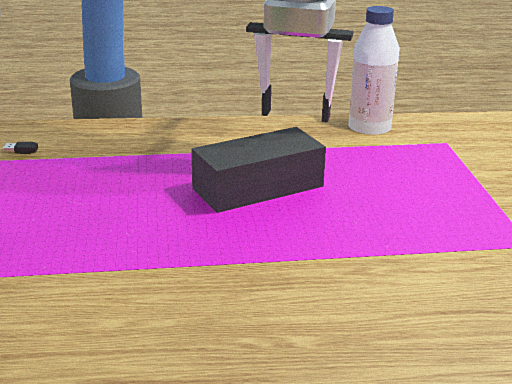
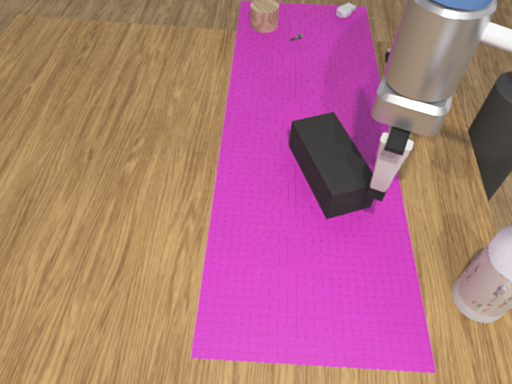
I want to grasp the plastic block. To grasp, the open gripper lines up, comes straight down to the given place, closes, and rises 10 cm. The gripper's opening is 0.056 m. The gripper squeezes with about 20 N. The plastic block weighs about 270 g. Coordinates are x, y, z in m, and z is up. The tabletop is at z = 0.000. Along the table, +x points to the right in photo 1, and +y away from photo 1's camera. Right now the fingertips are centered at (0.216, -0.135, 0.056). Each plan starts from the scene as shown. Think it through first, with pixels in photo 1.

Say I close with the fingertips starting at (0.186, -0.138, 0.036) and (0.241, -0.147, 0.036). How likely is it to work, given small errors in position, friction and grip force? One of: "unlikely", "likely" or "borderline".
Open fingertips: (266, 134) and (320, 138)
Their height above the table: 0.036 m
Way in: clear.
The fingers overlap it by 0.008 m from their tips.
They meet a corner or a slope.
That's too steep for friction to hold.
Answer: unlikely

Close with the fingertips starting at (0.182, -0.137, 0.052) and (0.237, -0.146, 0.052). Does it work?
Open fingertips: (262, 119) and (316, 124)
Their height above the table: 0.052 m
Way in: clear.
Between the pads: nothing. They close 0.008 m short of it.
Answer: No.

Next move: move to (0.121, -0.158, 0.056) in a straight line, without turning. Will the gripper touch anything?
Path of the gripper's tip: (295, 116) to (202, 123)
Height above the table: 0.056 m to 0.056 m
Nothing is in the way.
Answer: No

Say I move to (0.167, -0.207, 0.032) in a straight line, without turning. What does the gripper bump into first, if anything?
Path of the gripper's tip: (295, 116) to (247, 167)
Height above the table: 0.056 m to 0.032 m
After 0.045 m, a finger hits the plastic block at (245, 137).
Answer: The plastic block
